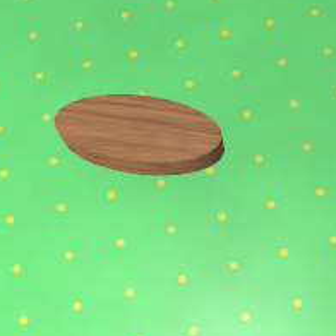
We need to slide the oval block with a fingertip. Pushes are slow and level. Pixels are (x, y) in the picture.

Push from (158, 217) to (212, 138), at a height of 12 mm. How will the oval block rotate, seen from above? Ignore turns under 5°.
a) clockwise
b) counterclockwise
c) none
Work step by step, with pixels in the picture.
In the picture, it goes mostly up.
The center of mass is at (140, 134).
The push's line passes right of the center of mass.
Pushing up, right of the center of mass, turns it counterclockwise.
Answer: b
